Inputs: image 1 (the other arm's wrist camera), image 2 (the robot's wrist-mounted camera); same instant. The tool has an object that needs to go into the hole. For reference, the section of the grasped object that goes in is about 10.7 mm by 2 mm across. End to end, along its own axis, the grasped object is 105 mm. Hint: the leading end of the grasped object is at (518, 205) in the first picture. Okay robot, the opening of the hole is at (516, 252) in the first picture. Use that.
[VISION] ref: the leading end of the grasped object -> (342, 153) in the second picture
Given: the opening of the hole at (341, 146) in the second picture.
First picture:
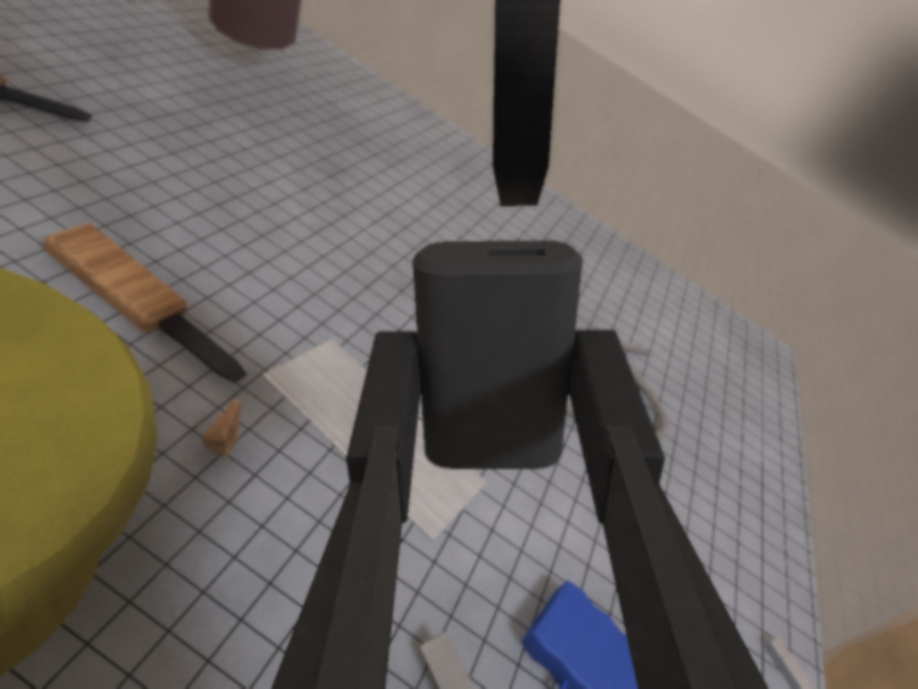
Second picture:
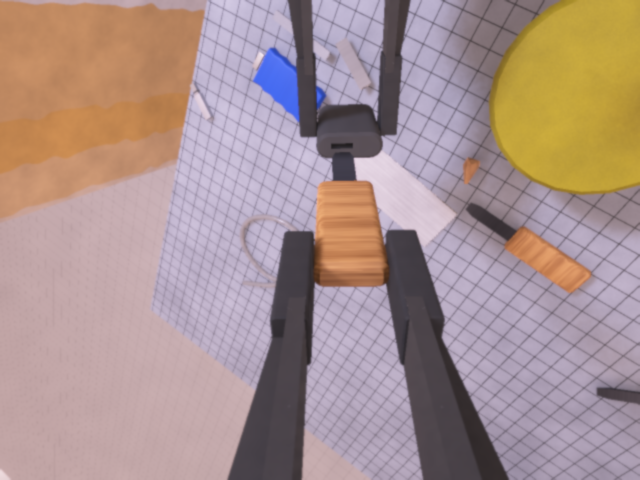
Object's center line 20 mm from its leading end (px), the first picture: (523, 98)
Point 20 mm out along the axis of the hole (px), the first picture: (520, 155)
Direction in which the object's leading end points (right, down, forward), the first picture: [0.02, 0.82, 0.57]
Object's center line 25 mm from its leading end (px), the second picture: (343, 173)
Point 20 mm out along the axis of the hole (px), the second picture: (343, 160)
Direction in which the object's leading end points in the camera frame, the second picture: [0.03, -0.54, 0.84]
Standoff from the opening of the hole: 10.2 mm
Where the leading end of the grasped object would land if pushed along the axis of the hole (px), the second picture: (341, 146)
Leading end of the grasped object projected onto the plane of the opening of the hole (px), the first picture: (516, 252)

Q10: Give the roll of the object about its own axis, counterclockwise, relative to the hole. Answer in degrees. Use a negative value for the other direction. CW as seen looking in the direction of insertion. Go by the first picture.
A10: 0

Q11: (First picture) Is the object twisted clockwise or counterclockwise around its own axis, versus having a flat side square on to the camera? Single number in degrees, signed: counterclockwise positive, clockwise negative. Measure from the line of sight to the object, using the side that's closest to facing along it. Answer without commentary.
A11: 5

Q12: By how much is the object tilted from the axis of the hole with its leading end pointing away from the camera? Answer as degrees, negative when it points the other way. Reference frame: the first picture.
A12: 0

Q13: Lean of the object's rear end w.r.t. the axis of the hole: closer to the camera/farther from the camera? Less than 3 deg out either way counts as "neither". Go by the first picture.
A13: neither

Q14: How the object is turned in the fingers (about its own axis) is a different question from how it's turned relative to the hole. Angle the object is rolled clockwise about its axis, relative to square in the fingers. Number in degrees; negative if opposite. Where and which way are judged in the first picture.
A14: 0

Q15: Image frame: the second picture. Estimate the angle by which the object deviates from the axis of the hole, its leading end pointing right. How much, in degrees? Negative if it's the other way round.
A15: 0
